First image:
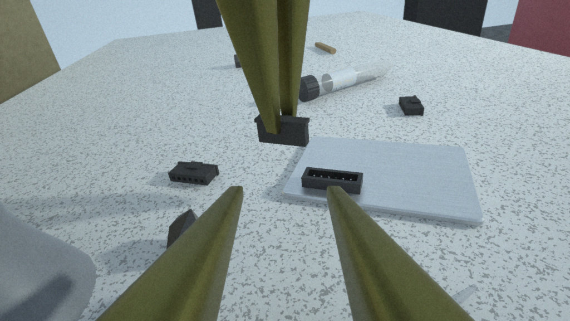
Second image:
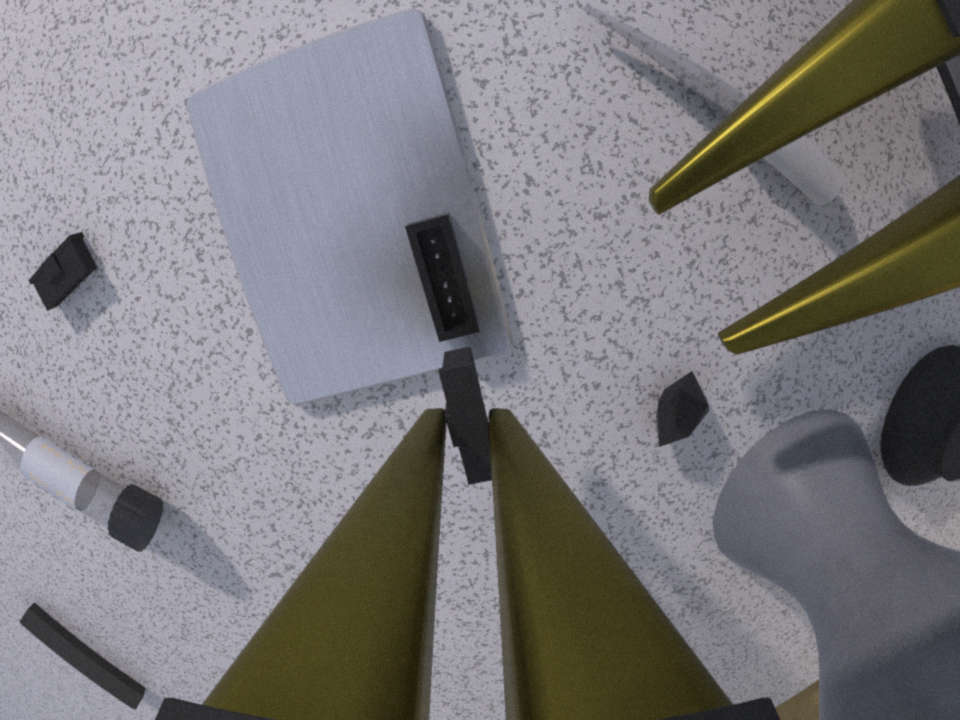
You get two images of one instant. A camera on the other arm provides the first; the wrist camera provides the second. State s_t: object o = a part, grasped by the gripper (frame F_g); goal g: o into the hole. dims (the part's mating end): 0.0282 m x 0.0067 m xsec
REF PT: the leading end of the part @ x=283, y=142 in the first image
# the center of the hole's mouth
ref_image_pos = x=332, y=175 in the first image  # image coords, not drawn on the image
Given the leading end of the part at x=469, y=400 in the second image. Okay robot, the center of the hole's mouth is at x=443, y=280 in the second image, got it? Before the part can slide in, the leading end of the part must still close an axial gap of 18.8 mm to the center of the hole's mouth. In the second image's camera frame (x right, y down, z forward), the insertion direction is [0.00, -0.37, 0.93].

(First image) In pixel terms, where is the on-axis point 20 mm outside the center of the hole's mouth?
x=331, y=144

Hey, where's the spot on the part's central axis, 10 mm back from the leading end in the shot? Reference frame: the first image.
x=282, y=125

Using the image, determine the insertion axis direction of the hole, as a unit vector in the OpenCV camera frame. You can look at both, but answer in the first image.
[0.09, 0.85, 0.51]

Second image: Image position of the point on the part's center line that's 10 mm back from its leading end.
x=469, y=419

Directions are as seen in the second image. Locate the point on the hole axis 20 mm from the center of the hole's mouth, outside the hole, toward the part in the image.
x=439, y=298

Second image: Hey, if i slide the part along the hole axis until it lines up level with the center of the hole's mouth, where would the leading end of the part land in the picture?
x=469, y=372

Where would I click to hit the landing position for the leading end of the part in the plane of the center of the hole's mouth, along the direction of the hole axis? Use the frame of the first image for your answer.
x=286, y=170

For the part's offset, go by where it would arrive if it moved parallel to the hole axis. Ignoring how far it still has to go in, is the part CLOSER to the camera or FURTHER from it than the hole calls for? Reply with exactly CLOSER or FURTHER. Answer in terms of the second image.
FURTHER

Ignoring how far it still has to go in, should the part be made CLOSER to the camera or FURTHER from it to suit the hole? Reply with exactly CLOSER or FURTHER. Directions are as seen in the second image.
CLOSER

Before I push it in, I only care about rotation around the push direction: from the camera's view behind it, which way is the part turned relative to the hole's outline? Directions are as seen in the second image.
Clockwise

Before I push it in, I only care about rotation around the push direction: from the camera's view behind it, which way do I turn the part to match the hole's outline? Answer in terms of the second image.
Counterclockwise

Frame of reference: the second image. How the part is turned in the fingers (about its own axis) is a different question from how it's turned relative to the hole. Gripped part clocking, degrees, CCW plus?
+13°

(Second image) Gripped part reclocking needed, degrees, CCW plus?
-13°
